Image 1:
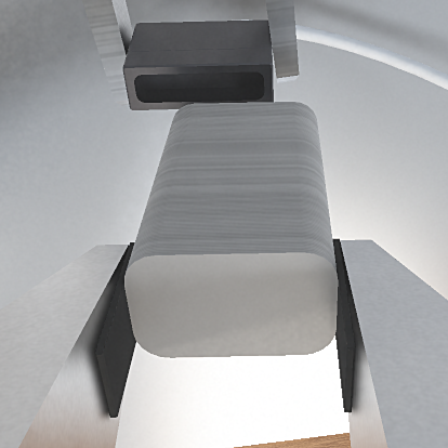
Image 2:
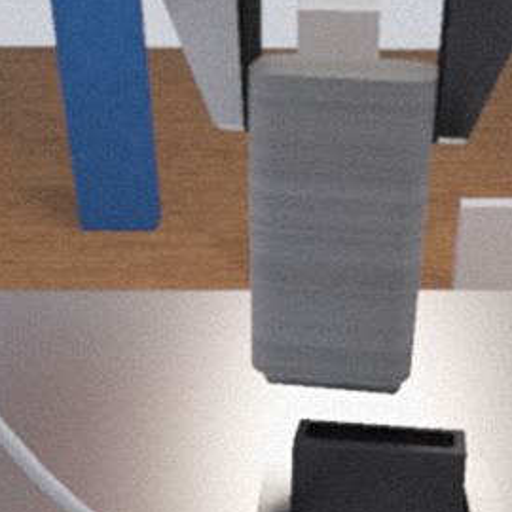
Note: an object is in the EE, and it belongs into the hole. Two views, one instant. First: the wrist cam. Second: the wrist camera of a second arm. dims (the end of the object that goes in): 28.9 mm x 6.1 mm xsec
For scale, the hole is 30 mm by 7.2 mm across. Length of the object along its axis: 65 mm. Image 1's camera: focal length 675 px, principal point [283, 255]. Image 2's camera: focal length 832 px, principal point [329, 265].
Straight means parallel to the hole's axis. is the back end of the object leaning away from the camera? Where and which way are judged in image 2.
no

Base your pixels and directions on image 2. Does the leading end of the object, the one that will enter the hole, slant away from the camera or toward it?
away

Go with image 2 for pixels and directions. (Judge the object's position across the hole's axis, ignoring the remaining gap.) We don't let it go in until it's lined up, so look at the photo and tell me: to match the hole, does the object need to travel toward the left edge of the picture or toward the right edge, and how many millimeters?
Toward the right edge, 10.0 mm

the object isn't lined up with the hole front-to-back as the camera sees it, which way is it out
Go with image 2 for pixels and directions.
back, away from the camera

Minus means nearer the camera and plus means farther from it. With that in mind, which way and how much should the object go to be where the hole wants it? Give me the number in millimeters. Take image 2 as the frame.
-9.4 mm

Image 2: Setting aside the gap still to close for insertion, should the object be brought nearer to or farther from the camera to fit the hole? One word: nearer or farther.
nearer
